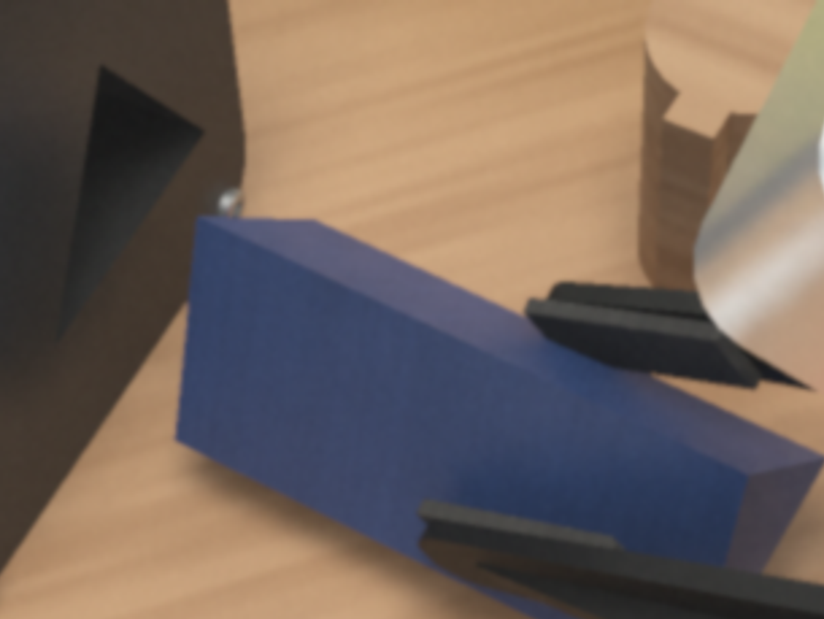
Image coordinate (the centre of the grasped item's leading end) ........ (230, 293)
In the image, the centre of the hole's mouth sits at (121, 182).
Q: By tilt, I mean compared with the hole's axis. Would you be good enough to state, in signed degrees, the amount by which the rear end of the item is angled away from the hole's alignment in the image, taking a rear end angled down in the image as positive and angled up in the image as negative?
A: +3°
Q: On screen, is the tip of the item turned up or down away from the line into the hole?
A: up
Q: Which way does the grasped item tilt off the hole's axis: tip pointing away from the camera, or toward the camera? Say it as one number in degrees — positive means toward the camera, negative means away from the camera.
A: -2
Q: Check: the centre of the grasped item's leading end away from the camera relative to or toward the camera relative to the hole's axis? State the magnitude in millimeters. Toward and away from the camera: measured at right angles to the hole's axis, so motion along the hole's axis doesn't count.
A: 8.0 mm away
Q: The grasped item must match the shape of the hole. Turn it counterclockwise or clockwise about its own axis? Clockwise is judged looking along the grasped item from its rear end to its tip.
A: clockwise
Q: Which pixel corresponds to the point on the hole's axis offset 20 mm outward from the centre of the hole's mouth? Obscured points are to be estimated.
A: (290, 249)
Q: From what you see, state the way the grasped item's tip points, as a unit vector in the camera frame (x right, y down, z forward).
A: [-0.85, -0.43, 0.31]
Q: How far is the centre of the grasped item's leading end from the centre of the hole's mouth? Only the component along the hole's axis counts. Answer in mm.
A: 12.6 mm
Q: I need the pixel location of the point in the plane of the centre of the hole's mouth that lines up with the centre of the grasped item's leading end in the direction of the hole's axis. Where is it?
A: (127, 251)
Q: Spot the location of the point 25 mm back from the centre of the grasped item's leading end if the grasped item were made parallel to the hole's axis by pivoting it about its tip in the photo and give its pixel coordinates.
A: (441, 378)
